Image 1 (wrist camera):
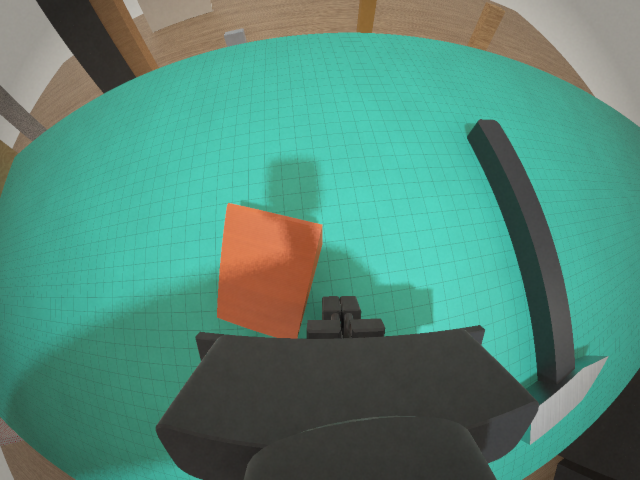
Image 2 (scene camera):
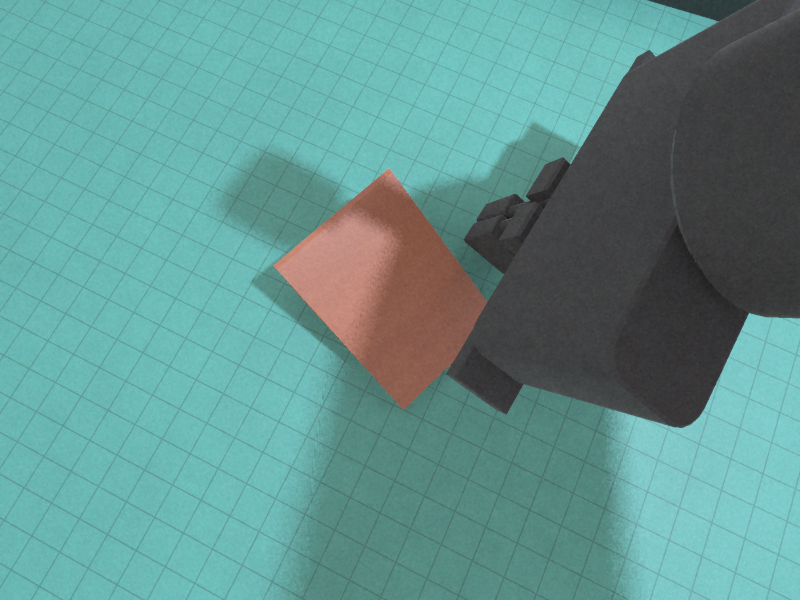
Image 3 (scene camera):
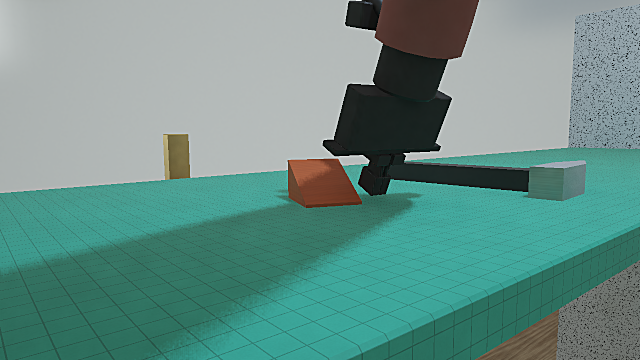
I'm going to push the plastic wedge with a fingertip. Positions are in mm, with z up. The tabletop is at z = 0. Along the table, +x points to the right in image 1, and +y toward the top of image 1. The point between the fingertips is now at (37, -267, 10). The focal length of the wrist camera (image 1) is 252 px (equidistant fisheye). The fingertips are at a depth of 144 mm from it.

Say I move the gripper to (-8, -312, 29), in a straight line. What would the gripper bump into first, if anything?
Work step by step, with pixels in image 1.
Path of the gripper's tip: (339, 314) to (255, 394)
Height above the table: 10 mm to 29 mm
Nothing is in the way.
Answer: Nothing
